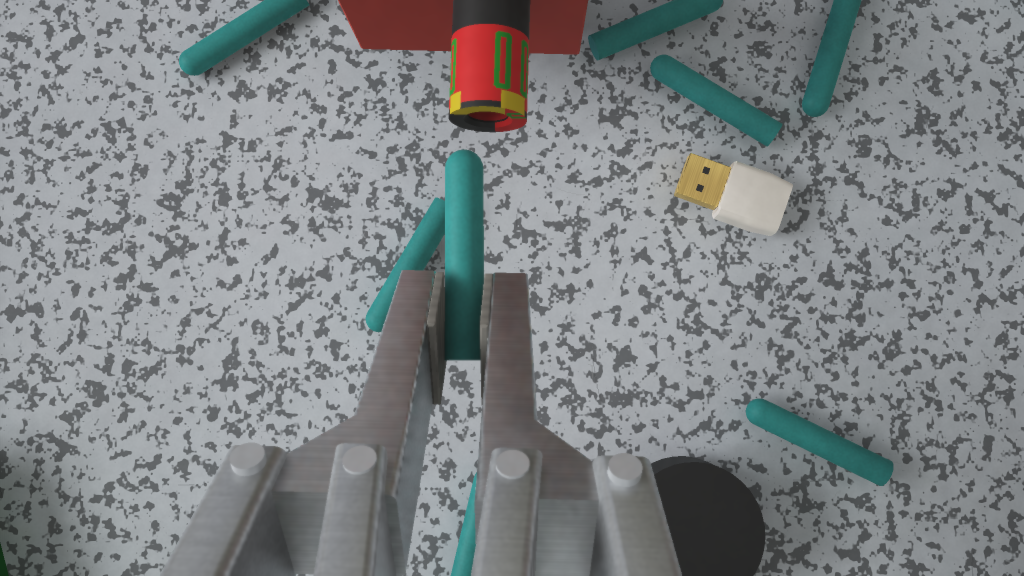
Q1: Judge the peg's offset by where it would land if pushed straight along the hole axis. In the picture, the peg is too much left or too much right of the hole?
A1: Too much left
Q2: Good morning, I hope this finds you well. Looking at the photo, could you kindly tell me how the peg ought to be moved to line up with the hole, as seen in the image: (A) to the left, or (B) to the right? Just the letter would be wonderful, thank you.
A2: B
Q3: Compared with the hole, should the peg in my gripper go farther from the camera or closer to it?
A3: It should go farther from the camera.
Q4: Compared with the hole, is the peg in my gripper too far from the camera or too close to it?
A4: It's too close to the camera.
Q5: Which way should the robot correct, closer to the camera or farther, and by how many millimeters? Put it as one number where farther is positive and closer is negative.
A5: +4.4 mm
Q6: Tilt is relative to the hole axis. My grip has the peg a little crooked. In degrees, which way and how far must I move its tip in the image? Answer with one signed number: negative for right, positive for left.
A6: -2°
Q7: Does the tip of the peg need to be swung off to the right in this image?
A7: Yes.
